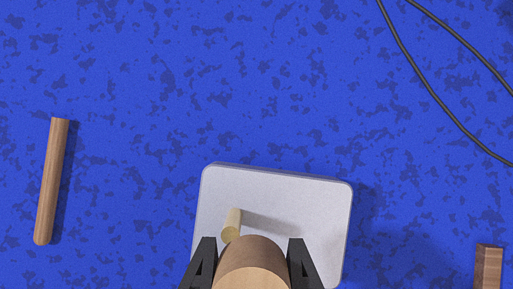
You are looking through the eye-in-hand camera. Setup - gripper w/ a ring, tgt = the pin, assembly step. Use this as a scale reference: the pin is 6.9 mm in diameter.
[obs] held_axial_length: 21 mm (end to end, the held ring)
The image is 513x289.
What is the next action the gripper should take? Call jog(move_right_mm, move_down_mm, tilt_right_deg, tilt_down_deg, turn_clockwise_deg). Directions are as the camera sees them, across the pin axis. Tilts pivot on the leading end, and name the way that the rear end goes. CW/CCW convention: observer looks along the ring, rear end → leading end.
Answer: jog(-8.1, -2.2, 0, -6, 0)
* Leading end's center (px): [252, 267]
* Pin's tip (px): [230, 235]
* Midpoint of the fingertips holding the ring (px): [252, 248]
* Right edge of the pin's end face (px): [239, 235]
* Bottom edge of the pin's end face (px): [230, 245]
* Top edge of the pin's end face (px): [230, 226]
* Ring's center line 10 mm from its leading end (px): [251, 284]
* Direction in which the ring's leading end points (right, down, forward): [0.00, -0.13, 0.99]
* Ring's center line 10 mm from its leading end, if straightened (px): [252, 280]
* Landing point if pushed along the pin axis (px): [252, 241]
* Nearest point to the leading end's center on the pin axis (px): [224, 260]
